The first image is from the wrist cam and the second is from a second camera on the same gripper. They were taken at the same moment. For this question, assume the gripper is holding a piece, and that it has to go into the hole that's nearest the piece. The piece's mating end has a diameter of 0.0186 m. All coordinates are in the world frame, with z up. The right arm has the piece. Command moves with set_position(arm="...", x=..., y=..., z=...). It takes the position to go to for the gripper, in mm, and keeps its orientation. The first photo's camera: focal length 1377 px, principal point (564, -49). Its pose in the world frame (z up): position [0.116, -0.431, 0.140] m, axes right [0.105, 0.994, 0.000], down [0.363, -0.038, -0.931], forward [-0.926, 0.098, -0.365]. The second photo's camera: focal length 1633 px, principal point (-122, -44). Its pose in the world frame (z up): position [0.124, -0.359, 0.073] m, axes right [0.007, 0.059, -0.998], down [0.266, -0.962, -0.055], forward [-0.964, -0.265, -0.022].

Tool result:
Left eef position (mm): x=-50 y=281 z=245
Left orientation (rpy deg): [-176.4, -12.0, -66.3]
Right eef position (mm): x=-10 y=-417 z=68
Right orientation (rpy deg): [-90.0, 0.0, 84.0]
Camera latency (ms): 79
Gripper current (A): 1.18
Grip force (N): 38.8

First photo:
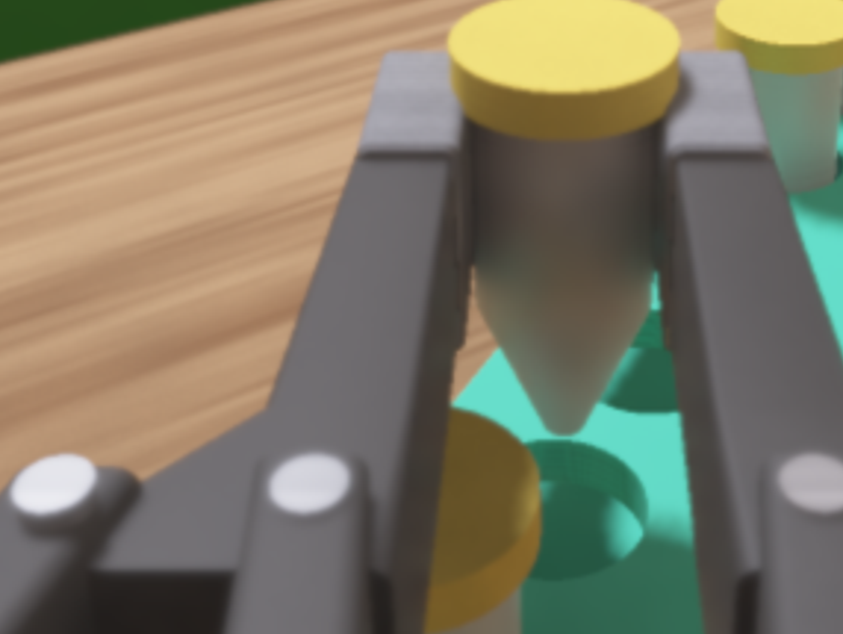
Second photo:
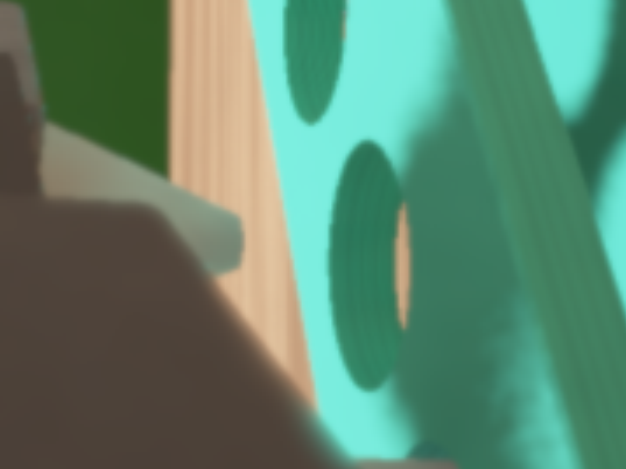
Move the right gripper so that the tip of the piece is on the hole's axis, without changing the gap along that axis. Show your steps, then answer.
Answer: Now at x=-10 y=-417 z=68
Move by x=0 y=-1 z=0
x: -10 + 0 = -10
y: -417 - 1 = -418
z: 68 + 0 = 68
=> set_position(arm="right", x=-10, y=-418, z=68)
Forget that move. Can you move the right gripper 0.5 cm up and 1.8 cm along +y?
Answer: set_position(arm="right", x=-10, y=-399, z=73)
